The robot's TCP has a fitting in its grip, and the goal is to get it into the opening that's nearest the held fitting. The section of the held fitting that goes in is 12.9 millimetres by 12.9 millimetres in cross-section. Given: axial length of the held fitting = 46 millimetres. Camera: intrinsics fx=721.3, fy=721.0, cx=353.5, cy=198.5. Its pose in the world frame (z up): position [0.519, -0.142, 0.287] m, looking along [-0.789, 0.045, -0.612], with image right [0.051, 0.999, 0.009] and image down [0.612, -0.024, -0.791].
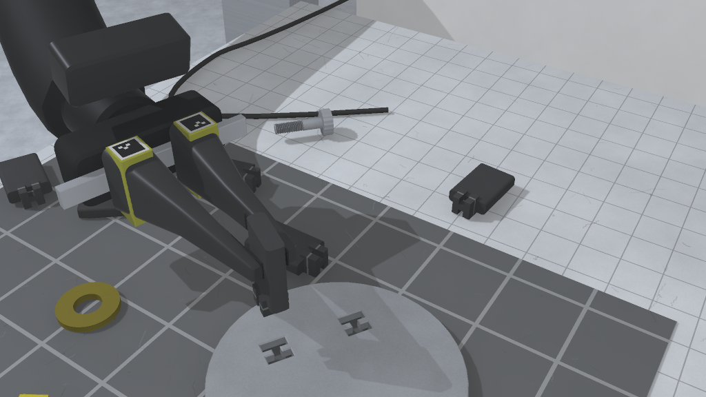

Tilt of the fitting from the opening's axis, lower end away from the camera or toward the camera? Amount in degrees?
0.0°
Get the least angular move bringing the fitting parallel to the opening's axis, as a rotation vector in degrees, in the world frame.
[0, 0, 0]
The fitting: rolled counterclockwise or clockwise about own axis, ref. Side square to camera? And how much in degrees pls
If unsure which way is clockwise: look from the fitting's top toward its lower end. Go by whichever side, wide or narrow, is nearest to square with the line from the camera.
Counterclockwise, 17.8°
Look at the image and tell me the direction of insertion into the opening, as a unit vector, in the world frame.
[0.00, 0.00, -1.00]
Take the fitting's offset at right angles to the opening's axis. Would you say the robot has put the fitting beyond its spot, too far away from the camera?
Yes
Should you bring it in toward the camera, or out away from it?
In toward the camera
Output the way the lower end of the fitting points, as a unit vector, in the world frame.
[0.00, 0.00, -1.00]
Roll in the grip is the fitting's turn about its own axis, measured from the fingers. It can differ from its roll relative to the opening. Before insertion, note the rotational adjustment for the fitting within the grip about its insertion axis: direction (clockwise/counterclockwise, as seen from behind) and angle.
Counterclockwise, 13.7°
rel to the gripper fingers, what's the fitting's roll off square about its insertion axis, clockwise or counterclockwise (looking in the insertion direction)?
clockwise
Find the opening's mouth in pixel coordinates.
(276, 349)
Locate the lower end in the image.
(271, 304)
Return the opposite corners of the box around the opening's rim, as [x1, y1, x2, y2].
[259, 337, 294, 362]
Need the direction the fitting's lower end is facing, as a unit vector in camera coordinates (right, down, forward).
[-0.01, 0.79, 0.61]
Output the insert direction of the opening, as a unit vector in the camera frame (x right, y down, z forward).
[-0.01, 0.79, 0.61]
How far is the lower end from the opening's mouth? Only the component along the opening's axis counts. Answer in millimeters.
29.7 mm
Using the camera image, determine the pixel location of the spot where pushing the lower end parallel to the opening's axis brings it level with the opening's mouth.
(275, 346)
